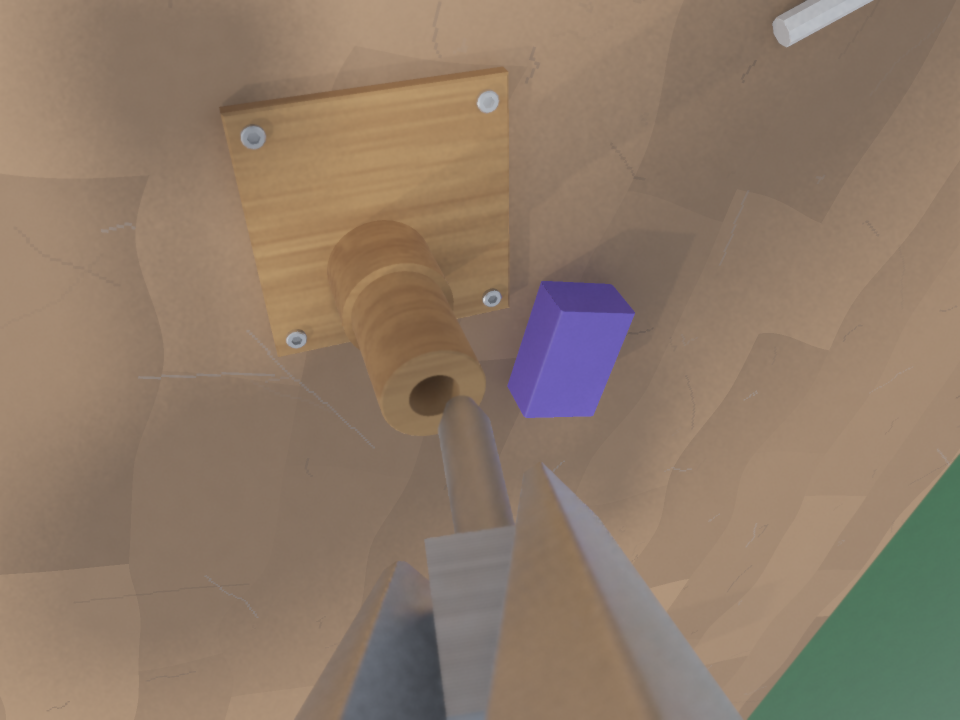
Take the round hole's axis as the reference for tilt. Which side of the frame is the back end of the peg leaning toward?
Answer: Left

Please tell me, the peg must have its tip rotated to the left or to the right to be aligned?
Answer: To the left.

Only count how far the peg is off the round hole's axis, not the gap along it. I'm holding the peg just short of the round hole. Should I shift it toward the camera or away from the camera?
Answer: I should shift it away from the camera.

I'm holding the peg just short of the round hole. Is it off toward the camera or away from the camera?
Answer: It's off toward the camera.

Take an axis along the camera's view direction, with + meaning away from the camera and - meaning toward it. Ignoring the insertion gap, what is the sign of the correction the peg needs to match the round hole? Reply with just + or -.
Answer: +

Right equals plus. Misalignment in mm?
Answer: 3.8 mm

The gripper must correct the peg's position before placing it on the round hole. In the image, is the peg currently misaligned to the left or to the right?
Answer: To the right
